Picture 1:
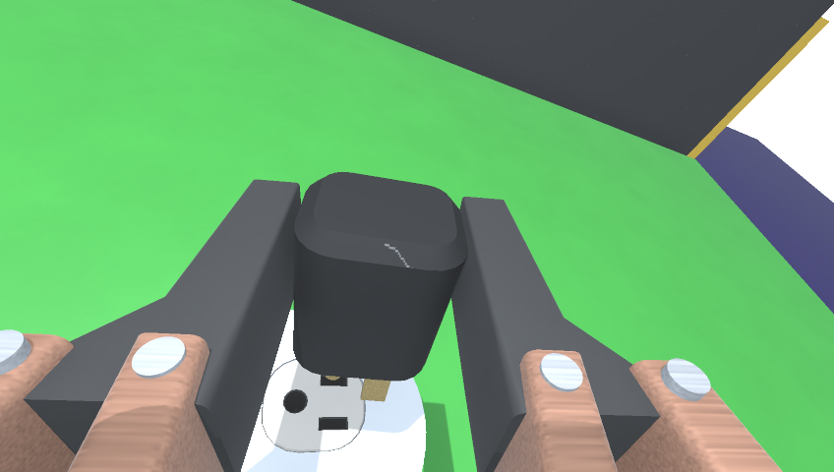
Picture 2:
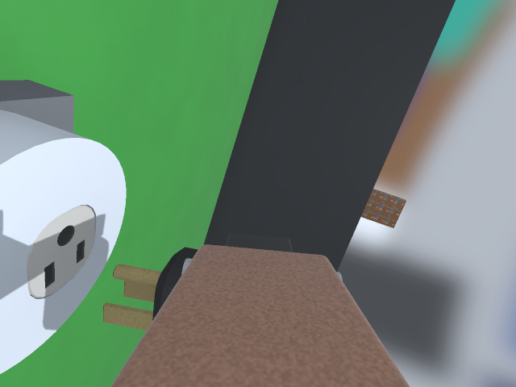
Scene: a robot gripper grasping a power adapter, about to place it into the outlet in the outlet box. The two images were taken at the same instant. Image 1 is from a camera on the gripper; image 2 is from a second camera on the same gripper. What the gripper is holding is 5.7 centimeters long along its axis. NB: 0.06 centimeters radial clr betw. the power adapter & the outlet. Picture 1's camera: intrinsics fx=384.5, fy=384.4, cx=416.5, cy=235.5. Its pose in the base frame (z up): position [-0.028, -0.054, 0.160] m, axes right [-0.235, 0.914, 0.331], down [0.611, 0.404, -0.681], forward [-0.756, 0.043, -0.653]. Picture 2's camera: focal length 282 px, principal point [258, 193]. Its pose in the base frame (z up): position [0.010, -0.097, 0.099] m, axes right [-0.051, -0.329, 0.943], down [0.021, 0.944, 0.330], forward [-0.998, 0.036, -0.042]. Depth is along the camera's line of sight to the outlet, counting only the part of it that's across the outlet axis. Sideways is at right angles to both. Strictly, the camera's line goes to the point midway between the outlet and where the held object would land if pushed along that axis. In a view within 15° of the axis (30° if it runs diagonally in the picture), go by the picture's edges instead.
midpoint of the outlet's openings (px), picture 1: [316, 401]
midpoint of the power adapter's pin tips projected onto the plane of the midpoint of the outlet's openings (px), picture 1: [341, 400]
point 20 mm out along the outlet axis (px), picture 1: [328, 370]

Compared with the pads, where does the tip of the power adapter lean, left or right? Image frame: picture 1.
left

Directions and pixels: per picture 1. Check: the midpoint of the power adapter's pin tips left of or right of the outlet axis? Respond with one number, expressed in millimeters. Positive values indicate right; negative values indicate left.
6.9

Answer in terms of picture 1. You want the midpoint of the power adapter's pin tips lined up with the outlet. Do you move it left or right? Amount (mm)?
left, 6.9 mm
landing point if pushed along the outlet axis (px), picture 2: [66, 267]

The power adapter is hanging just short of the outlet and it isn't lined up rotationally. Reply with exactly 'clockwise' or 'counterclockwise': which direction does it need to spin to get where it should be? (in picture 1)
counterclockwise

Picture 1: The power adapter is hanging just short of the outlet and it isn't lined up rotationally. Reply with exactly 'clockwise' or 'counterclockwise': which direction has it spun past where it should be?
clockwise
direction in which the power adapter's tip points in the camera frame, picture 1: [-0.20, 0.76, 0.62]
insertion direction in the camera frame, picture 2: [-0.94, -0.33, 0.04]
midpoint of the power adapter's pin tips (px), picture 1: [355, 374]

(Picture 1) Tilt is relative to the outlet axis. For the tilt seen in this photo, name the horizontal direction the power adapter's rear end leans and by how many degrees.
Left, 8°

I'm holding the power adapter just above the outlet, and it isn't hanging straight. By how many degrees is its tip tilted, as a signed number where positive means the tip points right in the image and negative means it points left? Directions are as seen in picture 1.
8°
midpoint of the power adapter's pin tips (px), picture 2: [115, 286]

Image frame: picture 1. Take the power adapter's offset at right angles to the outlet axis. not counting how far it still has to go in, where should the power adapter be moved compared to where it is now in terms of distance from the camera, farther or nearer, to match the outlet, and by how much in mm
nearer, 3.1 mm

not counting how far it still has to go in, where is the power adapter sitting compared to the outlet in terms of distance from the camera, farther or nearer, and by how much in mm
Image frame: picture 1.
farther, 3.1 mm
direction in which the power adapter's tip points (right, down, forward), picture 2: [-0.98, -0.19, 0.00]
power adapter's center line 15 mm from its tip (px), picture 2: [160, 294]
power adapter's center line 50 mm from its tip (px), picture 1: [382, 234]

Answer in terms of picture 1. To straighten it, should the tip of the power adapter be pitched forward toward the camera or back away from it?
The tip should be pitched back away from the camera.

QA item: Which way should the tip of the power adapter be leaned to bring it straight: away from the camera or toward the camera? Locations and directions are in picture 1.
The tip should be leaned 2° away from the camera.
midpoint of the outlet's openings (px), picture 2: [66, 250]
